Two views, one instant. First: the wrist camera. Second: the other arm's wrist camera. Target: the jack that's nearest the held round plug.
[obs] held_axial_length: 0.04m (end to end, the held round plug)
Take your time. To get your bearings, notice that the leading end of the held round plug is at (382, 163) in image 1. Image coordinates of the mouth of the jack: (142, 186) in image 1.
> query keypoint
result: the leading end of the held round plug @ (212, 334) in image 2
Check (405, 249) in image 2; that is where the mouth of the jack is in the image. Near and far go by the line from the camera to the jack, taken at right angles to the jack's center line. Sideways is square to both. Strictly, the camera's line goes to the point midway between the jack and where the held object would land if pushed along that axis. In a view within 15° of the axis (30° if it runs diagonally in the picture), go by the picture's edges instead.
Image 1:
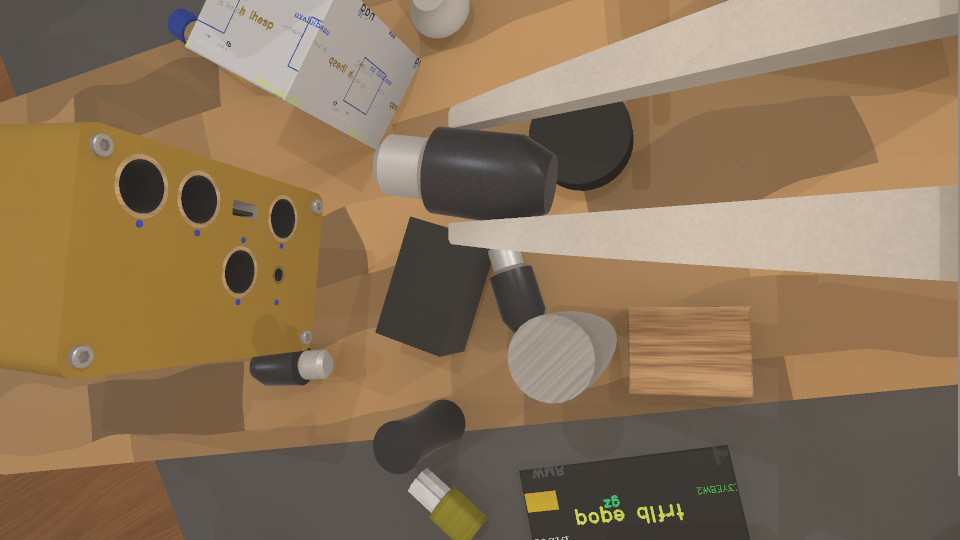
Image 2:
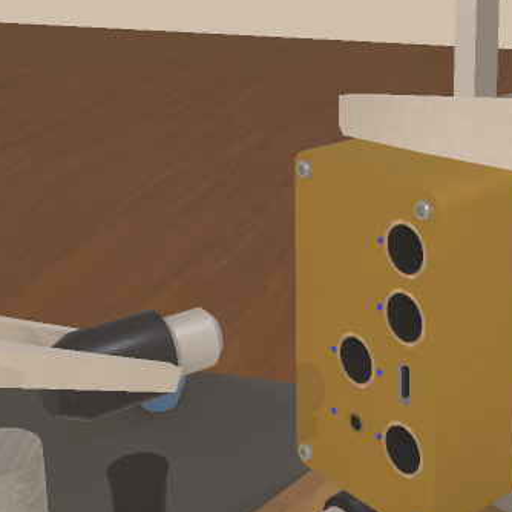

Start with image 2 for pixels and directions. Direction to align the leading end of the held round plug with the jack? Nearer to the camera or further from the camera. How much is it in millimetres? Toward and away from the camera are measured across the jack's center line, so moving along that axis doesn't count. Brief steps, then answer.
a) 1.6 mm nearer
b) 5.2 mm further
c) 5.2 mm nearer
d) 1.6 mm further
Image 2: tip at (212, 334), jack at (405, 249)
Image 1: tip at (382, 163), jack at (142, 186)
Let g be the gap along the axis, d the offset away from image 2's camera, and s the offset downward in image 2
s ≈ 4.5 mm
In image 2 it looks 49.9 mm out along the axis: 0.76 g + 0.65 d - 0.01 s = 49.9
In image 1 it looks -6.4 mm across the axis (down is positive): 0.95 d - 0.32 s = -6.4
Solving: g = 70.2 mm, d = -5.2 mm
Answer: b
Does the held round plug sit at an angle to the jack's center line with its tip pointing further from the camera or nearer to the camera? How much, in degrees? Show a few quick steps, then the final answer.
Tip at (212, 334)
10 mm back along its center line: (174, 346)
If it were straight, that would be at (176, 346)
The difference has a component of 2.2 px further from the camera
At about 2.12 px/mm, that's 2.2 / 2.12 = 1.0 mm
Its tail end leans asin(1.0 / 10) = 6° that way, so its tip points nearer to the camera
Answer: Nearer, 6°
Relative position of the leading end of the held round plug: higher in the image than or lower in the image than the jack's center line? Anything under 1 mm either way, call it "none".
Lower
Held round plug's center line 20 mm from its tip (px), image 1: (462, 173)
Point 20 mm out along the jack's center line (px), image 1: (202, 187)
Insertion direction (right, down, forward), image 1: [-0.95, -0.06, 0.31]
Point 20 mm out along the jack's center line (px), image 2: (352, 267)
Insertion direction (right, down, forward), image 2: [0.73, -0.13, 0.67]
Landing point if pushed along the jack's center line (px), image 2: (421, 260)
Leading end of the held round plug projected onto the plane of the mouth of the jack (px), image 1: (149, 163)
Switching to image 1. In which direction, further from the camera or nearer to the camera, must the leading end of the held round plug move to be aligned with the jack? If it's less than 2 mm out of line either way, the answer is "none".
Nearer
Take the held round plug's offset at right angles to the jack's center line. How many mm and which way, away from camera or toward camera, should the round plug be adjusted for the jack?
2.8 mm toward the camera.
